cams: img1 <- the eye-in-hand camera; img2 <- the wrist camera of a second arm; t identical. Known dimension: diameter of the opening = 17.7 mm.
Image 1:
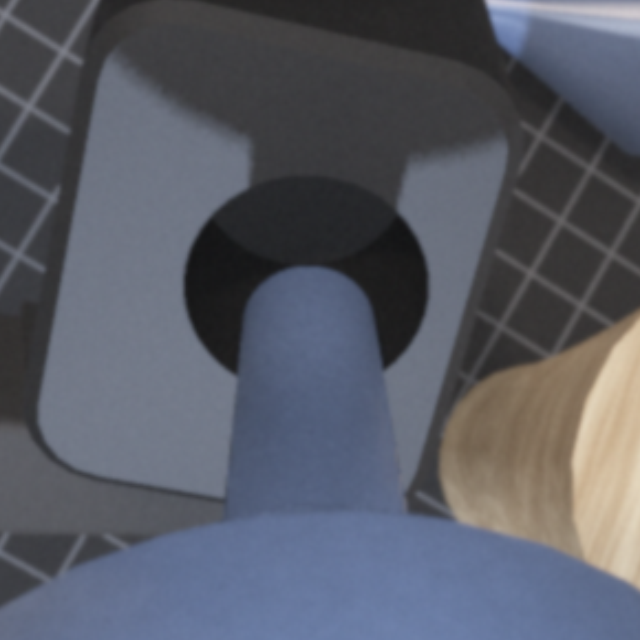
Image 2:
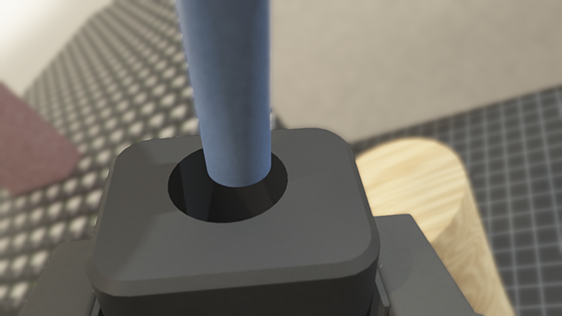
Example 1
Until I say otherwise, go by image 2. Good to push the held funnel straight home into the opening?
Yes. It's lined up and straight, so guide it straight in.
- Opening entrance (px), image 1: (307, 289)
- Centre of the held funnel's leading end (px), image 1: (308, 325)
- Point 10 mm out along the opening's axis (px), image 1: (308, 354)
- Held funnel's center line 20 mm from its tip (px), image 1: (313, 471)
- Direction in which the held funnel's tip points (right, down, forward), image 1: [-0.09, -0.50, 0.86]
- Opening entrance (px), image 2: (228, 179)
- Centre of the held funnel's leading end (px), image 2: (239, 165)
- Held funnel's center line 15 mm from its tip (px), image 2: (230, 75)
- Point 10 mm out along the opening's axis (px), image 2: (221, 124)
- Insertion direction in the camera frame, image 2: [0.02, 0.77, 0.64]
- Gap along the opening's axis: 2.1 mm
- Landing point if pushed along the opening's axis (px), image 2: (240, 176)
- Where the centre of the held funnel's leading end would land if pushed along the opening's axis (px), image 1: (308, 312)
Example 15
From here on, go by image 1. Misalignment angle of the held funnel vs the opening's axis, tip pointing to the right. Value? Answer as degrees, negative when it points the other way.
-0.2
